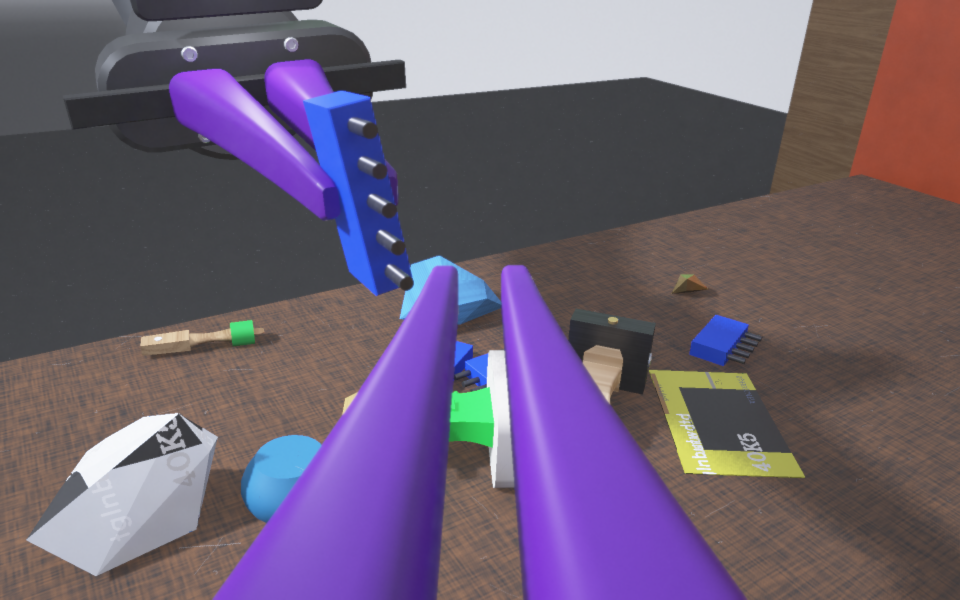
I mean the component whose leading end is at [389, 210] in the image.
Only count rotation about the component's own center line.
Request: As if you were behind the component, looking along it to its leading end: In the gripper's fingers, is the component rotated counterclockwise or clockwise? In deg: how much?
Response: Clockwise, 7 deg
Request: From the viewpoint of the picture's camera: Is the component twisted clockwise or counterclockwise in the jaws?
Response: Counterclockwise
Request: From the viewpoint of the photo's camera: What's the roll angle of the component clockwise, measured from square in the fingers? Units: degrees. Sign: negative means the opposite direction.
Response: -7
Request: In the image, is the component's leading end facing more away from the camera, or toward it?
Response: Toward
